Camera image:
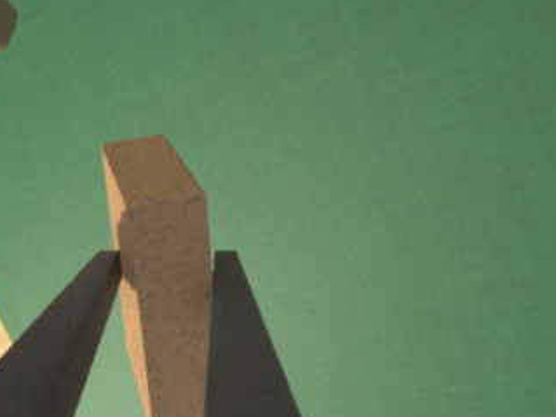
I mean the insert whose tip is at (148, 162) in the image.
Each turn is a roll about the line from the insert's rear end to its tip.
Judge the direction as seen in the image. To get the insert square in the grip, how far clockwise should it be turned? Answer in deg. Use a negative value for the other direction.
18
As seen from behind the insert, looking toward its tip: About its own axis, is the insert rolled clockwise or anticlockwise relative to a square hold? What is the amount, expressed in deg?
18 degrees clockwise
